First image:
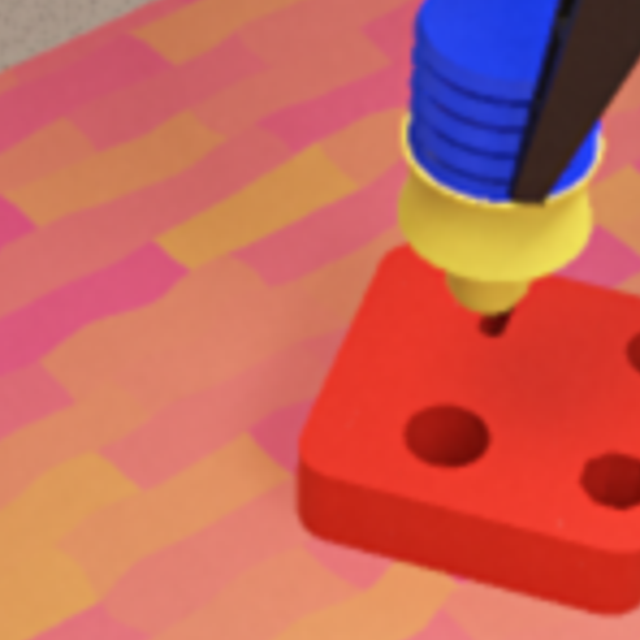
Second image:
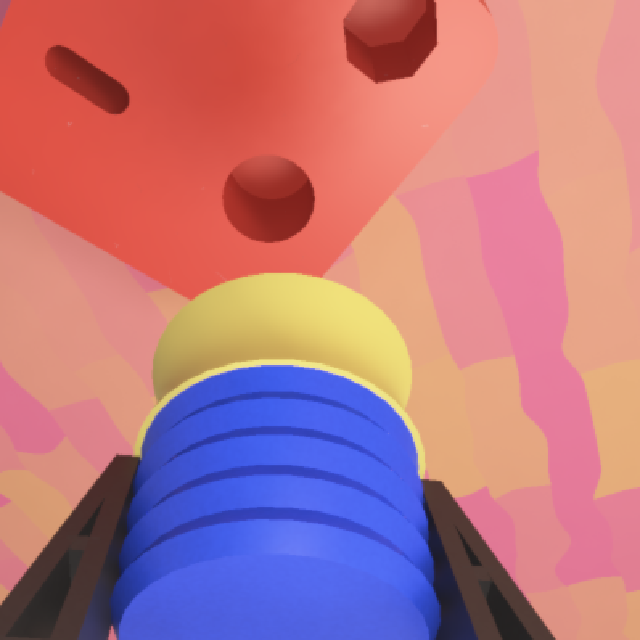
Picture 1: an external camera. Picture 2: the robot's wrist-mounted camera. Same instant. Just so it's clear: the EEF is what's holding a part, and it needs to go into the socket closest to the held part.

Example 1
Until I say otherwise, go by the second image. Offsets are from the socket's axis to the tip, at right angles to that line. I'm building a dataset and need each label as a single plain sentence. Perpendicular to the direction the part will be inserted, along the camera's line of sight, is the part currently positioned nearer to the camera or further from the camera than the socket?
It is positioned nearer to the camera.
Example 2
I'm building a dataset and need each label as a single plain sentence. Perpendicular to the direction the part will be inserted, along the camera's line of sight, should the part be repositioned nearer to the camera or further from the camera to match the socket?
It should be repositioned further from the camera.
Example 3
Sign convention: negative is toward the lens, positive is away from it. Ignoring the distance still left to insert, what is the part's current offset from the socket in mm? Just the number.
-5.3
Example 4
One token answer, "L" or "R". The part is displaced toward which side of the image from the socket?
R
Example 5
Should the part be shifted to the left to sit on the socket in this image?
Yes
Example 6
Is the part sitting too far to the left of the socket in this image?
No
